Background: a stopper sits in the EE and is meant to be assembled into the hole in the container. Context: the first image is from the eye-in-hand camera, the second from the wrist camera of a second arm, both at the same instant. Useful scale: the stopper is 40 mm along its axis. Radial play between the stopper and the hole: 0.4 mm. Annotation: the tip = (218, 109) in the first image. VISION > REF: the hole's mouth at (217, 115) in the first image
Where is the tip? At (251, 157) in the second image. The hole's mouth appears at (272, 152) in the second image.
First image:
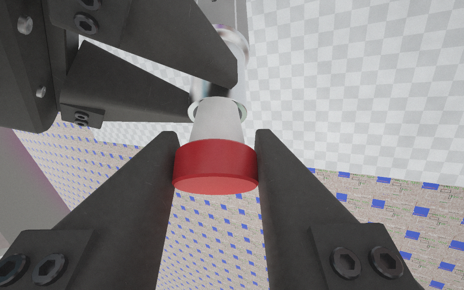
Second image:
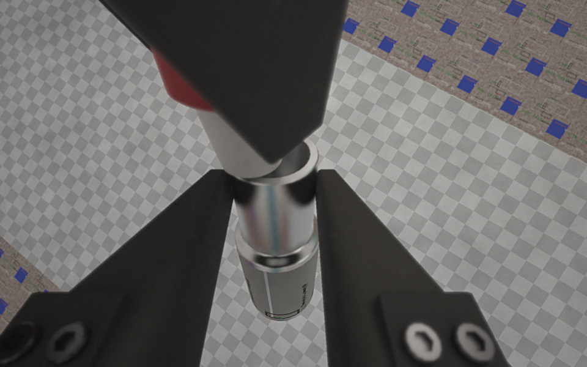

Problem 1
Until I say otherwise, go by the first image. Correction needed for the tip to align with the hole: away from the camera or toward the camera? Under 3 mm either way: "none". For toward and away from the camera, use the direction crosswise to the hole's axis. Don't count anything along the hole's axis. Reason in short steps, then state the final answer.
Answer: The first image: tip at (218, 109), hole at (217, 115)
The second image: tip at (251, 157), hole at (272, 152)
Let g be the gap along the axis, d the offset away from the first image's camera, and s the offset to the right in the first image
s ≈ 0.1 mm
In the first image it looks -3.4 mm out along the axis: 0.84 g + 0.54 d = -3.4
In the second image it looks -7.0 mm across the axis (right is positive): 0.9 d - 0.43 s = -7.0
Solving: g = 0.9 mm, d = -7.7 mm
So: Away

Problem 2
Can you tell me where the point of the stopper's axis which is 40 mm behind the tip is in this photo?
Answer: (215, 186)

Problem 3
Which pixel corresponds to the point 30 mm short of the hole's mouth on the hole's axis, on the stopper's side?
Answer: (216, 167)

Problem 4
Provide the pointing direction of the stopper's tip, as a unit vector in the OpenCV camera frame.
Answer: [-0.01, -0.90, 0.43]

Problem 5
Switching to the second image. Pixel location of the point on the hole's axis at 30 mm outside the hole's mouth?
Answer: (265, 61)

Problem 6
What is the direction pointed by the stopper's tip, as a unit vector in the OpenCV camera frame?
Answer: [0.00, 0.73, 0.69]

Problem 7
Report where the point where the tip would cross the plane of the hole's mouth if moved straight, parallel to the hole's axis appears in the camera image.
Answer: (252, 159)

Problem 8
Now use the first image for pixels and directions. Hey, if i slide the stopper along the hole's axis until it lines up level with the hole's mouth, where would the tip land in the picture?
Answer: (218, 107)
